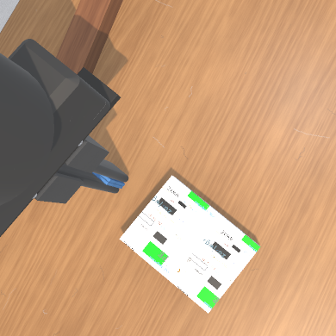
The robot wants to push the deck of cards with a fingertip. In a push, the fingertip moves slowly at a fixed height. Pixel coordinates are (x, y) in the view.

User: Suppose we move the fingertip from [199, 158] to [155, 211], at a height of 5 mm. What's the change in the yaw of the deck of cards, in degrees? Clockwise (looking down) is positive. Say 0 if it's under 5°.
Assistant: -33

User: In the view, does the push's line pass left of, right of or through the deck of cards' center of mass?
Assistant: Left of it

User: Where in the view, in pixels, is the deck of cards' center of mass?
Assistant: [191, 242]

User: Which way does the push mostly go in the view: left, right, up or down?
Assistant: down
